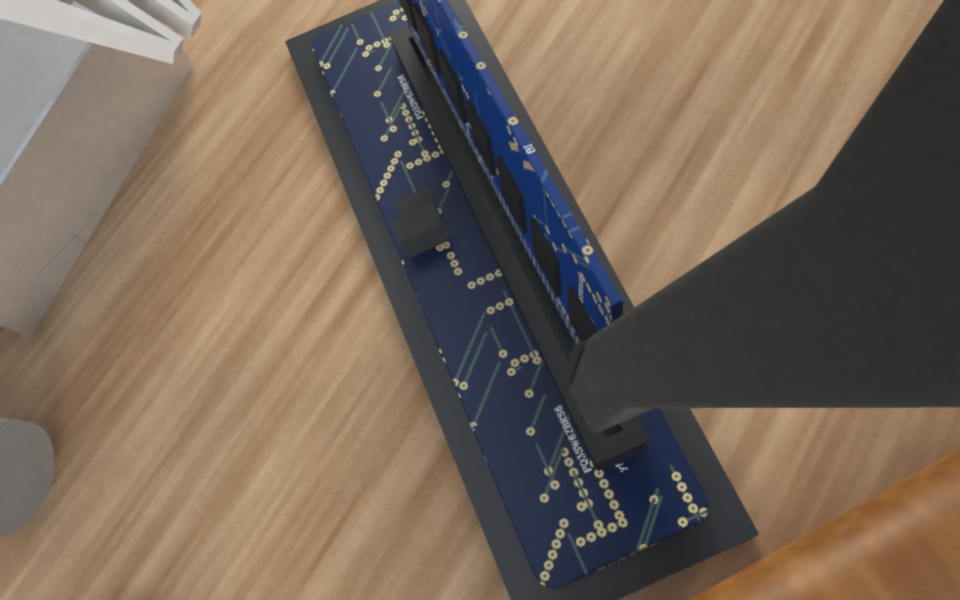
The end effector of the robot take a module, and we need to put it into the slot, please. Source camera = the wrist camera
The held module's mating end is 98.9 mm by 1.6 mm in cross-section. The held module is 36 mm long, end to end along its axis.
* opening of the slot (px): (501, 209)
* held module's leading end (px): (498, 189)
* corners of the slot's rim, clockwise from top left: (409, 41), (423, 35), (620, 425), (603, 433)
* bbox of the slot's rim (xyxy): [409, 35, 620, 433]
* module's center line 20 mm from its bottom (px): (486, 121)
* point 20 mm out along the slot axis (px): (488, 155)
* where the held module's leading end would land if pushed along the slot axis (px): (501, 202)
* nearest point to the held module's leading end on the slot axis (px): (498, 196)

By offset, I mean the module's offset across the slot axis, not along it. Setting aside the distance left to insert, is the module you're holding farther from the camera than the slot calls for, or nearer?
Farther

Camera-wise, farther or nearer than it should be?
Farther

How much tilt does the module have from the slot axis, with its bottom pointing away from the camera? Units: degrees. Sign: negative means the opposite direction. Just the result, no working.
-5

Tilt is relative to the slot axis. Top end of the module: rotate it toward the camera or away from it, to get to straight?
Toward

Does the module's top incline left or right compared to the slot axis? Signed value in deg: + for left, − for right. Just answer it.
-2

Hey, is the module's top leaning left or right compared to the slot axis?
right

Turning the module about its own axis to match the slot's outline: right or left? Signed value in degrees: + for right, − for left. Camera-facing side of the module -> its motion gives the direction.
0

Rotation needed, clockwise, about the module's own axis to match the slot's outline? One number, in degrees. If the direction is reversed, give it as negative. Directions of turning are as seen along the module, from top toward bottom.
0
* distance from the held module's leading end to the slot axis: 1.8 mm
